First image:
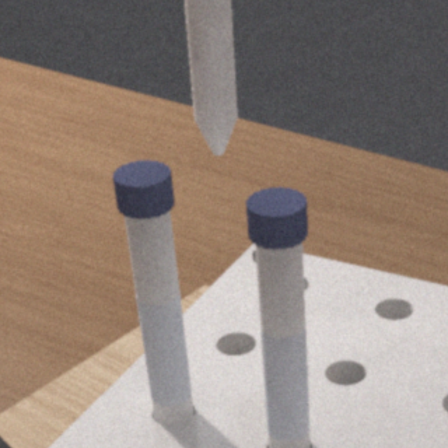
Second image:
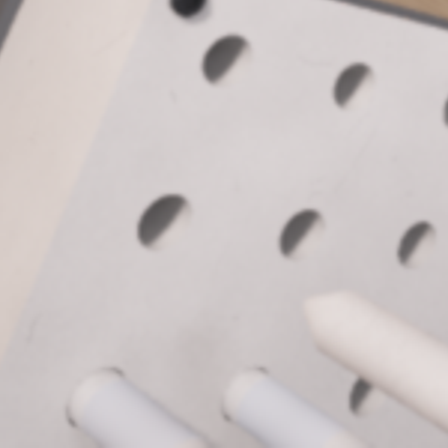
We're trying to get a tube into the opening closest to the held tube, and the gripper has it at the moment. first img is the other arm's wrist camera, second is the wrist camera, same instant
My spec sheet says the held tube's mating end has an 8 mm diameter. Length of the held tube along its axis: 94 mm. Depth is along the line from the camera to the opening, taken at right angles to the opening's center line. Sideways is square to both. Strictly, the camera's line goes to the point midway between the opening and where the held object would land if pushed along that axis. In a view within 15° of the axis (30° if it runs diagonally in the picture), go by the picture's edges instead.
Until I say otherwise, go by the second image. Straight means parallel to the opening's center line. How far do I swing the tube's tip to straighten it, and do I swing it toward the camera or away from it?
2°, away from the camera
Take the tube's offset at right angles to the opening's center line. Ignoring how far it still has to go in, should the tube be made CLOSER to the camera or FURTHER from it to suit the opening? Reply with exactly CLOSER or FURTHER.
FURTHER
